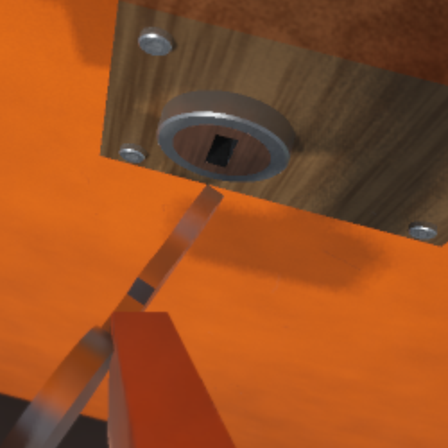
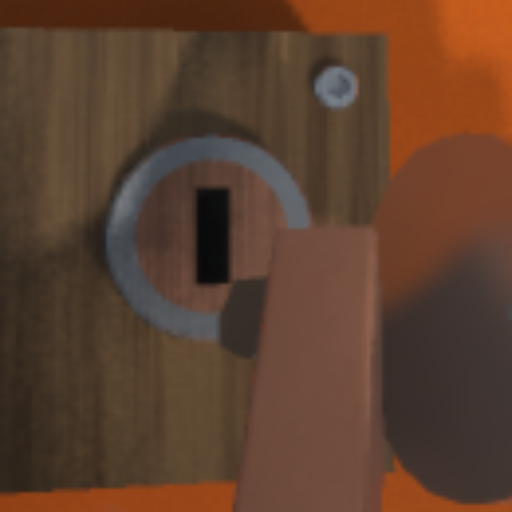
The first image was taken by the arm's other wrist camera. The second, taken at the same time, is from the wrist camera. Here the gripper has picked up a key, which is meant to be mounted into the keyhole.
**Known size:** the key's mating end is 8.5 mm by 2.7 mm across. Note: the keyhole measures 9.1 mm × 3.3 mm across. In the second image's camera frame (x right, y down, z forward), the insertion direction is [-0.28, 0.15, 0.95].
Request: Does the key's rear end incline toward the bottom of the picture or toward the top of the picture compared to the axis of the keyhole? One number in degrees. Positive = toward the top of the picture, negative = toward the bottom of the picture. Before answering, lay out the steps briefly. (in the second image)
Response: Tip at (232, 329)
30 mm back along its center line: (427, 318)
If it were straight, that would be at (295, 338)
The difference has a component of 19.1 px toward the top of the picture
At about 13.77 px/mm, that's 19.1 / 13.77 = 1.4 mm
Its rear end leans asin(1.4 / 30) = 3° that way, so its tip points toward the bottom of the picture
Answer: 3
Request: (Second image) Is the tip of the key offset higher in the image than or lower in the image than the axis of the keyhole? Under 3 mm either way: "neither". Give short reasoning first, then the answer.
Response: Tip at (232, 329), keyhole at (212, 235)
Gap along the axis ≈ 10.7 mm
Pushed straight in, it lands at (215, 327)
Its miss has a component of 91.7 px toward the bottom of the picture
Scale that way ≈ 10.75 px/mm
Offset = 91.7 / 10.75 = 8.5 mm
Answer: lower
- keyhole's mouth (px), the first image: (221, 151)
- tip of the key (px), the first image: (213, 193)
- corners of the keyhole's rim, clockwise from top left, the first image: (215, 133), (239, 139), (226, 167), (204, 161)
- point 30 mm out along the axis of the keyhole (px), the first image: (173, 345)
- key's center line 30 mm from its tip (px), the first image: (81, 377)
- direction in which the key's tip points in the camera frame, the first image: [0.58, -0.78, 0.22]
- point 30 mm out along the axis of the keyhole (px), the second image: (266, 225)
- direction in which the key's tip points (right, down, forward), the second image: [-0.59, 0.17, 0.79]
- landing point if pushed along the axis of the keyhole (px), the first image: (231, 122)
